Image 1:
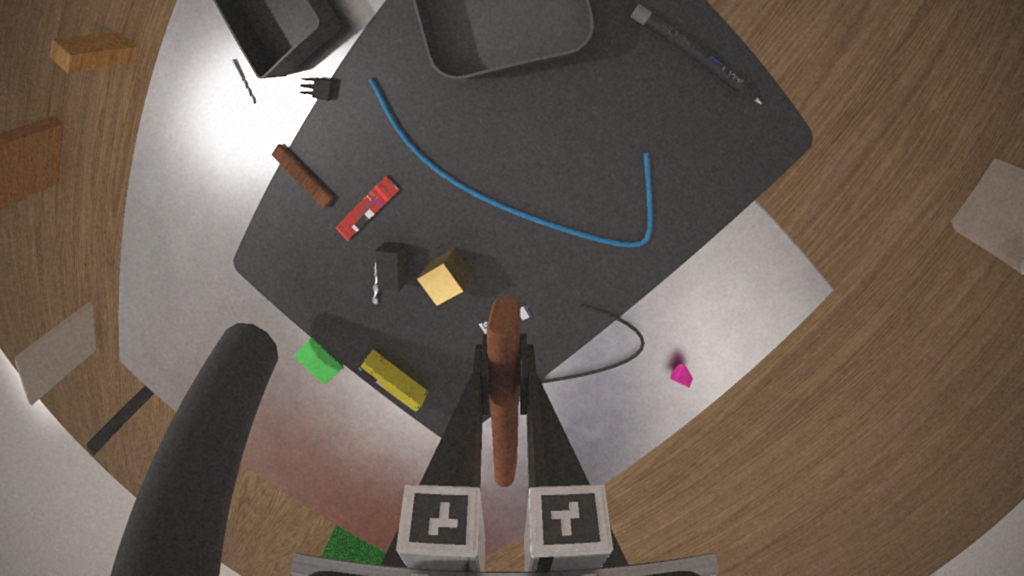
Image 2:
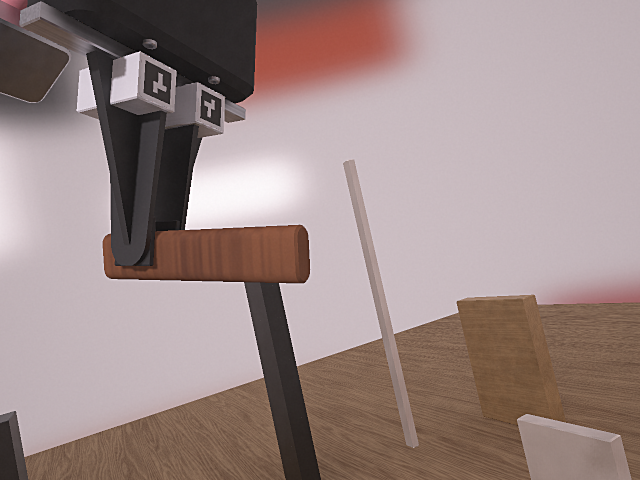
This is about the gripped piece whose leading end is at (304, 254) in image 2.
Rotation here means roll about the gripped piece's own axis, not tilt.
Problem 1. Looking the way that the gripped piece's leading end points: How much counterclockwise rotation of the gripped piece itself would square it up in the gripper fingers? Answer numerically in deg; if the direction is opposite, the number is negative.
9

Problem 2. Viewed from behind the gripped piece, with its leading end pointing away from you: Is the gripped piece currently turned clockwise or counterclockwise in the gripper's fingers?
Clockwise

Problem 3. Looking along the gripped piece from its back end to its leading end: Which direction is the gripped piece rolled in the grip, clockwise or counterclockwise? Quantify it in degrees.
9° clockwise

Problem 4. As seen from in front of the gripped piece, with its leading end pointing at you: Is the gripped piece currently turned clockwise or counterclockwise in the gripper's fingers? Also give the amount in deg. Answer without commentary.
9° counterclockwise
